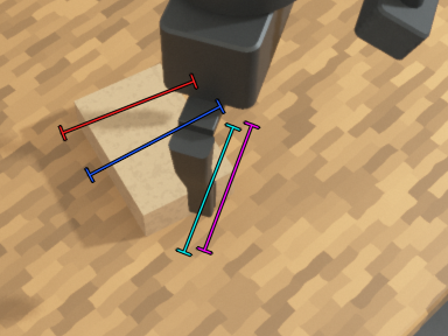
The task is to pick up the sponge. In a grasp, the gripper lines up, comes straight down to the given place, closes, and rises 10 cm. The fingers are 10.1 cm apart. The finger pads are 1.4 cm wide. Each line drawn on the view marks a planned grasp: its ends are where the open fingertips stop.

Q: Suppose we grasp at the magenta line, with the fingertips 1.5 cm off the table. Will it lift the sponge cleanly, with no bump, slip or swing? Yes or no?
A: No
